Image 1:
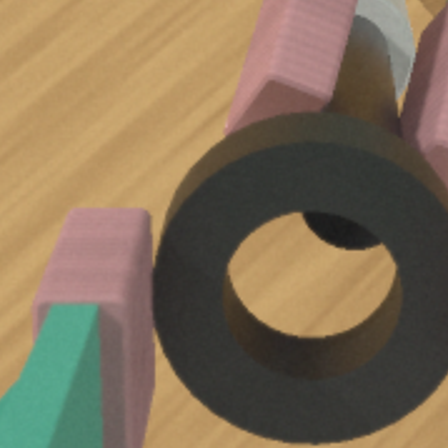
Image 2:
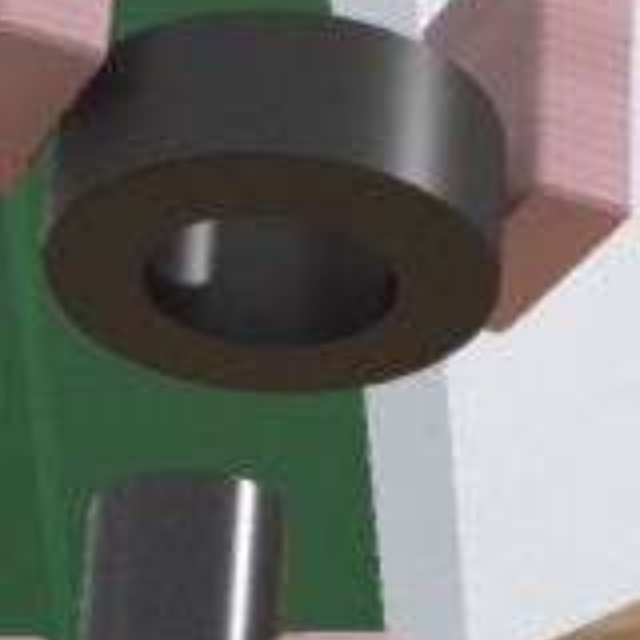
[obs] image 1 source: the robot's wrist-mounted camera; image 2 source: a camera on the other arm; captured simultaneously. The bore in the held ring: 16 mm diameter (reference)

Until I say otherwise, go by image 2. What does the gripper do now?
Move the held ring 3.9 mm left and 2.2 mm to the near side. Then guide it straight on.
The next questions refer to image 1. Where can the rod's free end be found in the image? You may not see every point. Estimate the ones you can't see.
x=355, y=196
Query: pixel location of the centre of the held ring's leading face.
x=312, y=258
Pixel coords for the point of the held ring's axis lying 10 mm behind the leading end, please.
x=312, y=295
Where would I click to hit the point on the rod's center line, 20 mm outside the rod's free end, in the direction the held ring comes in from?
x=359, y=261
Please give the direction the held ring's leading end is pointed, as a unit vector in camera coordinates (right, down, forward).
[-0.01, -0.28, 0.96]
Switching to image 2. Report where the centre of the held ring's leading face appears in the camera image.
x=270, y=284
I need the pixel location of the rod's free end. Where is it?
x=189, y=515
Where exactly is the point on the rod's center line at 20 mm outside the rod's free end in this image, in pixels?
x=211, y=227
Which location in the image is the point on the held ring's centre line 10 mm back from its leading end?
x=278, y=149
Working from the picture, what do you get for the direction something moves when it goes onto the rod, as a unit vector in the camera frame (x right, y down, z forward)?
[-0.07, 0.90, -0.44]
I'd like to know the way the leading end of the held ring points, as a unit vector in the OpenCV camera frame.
[-0.07, 0.90, -0.44]
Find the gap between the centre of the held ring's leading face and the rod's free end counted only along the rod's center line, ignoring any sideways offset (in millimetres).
17.5
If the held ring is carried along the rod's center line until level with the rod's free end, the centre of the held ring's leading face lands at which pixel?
x=254, y=535
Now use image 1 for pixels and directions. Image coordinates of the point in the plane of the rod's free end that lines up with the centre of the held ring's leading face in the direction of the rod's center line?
x=312, y=201
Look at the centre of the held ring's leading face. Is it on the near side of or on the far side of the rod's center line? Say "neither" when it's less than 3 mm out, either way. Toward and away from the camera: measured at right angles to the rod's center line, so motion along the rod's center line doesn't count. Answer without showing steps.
neither
